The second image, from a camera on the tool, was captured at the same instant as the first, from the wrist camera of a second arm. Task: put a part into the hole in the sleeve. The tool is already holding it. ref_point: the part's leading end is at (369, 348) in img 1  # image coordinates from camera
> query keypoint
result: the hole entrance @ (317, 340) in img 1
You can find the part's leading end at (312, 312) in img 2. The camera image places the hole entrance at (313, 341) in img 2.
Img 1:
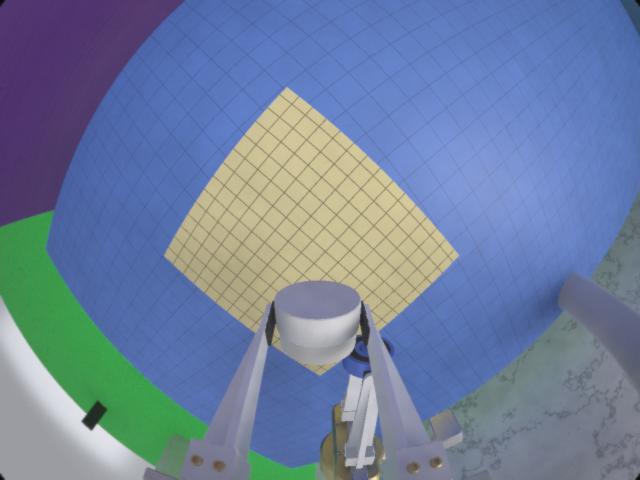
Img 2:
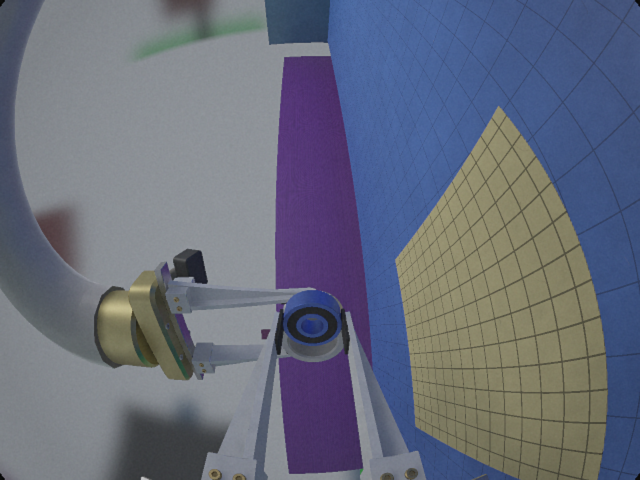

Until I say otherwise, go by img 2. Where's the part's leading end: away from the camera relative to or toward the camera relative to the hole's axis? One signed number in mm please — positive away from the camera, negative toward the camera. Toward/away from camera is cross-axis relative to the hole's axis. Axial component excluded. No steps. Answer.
-34.2
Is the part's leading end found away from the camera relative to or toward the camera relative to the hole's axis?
Toward
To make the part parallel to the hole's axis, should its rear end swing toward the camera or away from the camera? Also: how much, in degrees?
1° toward
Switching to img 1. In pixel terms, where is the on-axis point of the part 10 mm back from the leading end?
(367, 359)
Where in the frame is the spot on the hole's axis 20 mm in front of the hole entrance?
(318, 362)
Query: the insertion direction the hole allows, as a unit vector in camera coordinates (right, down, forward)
[0.00, -0.97, -0.24]
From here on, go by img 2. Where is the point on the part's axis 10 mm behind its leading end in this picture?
(312, 323)
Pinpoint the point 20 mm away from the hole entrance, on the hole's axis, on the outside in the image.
(313, 362)
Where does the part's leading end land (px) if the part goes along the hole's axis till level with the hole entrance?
(312, 305)
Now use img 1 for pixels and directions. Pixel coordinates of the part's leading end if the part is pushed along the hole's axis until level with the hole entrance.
(370, 339)
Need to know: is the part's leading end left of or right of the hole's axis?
Right
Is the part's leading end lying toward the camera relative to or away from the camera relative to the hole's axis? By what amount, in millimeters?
4.2 mm away
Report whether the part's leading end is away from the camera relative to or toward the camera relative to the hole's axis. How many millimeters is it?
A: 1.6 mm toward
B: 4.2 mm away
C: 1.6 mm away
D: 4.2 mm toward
B
